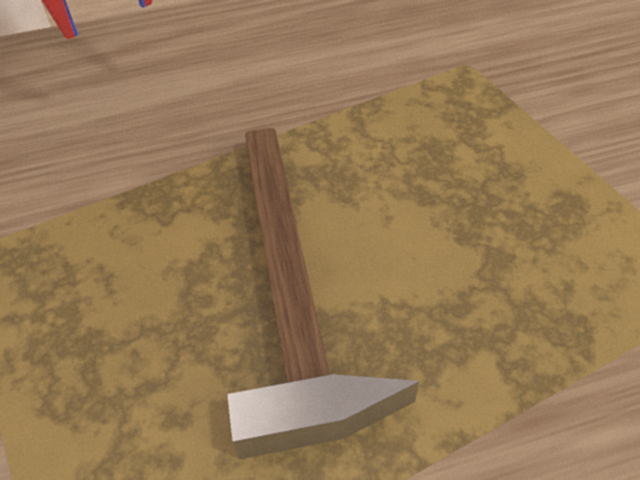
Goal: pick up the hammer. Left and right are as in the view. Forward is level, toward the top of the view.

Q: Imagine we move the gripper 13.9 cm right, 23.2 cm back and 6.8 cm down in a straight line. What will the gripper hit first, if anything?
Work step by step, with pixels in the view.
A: Path of the gripper's tip: [110, 20] to [312, 367]
Height above the table: 7.9 cm to 1.2 cm
After 27.3 cm, a finger hits the hammer at [256, 390].
Answer: The hammer
